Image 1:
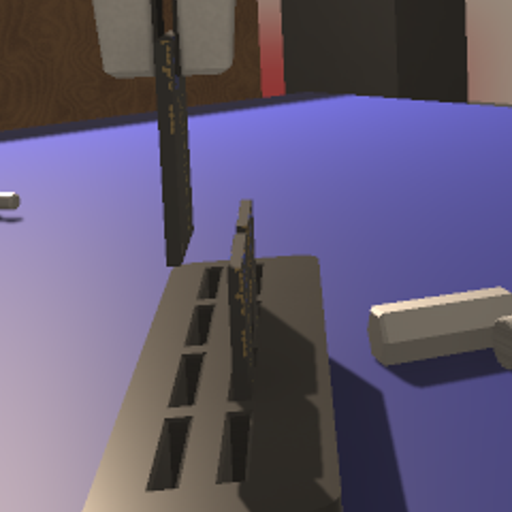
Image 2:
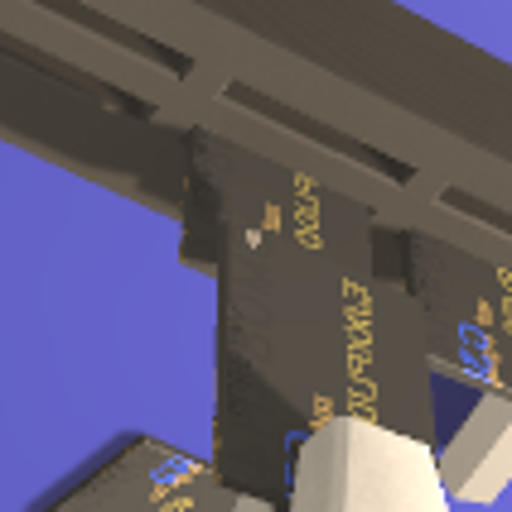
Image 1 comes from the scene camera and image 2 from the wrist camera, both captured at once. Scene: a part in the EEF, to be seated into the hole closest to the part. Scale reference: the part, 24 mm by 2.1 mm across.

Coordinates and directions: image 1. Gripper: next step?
It's lined up and straight, so guide it straight in.

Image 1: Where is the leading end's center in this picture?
[181, 248]

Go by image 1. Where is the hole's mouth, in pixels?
[188, 378]

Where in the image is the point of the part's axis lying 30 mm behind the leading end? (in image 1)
[169, 48]

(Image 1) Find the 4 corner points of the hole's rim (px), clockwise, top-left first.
[184, 355], [203, 353], [192, 404], [171, 406]

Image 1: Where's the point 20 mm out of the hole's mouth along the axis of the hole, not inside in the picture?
[181, 249]

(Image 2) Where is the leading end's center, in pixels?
[323, 263]

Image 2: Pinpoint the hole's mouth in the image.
[318, 135]

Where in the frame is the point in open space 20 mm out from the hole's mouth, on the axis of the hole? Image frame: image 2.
[323, 263]

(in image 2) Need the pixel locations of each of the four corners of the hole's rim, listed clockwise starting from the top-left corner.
[233, 81], [413, 170], [399, 184], [219, 97]

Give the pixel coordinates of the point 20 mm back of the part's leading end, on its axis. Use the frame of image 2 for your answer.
[329, 415]

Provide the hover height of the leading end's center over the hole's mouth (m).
0.0201 m

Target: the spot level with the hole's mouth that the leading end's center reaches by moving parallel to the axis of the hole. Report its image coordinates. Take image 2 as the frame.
[318, 134]

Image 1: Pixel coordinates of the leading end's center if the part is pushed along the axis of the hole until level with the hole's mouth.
[188, 378]

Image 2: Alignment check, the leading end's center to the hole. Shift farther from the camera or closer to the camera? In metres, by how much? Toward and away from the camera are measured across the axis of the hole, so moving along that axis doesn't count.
farther, 0.0001 m
